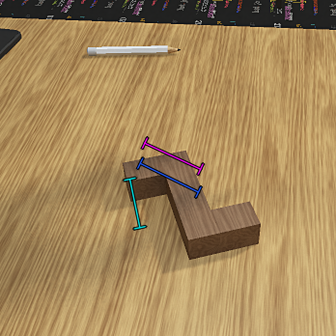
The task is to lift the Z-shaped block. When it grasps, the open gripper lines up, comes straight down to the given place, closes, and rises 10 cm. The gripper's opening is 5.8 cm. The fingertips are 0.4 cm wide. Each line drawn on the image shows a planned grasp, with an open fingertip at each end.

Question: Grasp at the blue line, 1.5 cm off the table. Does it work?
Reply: No.
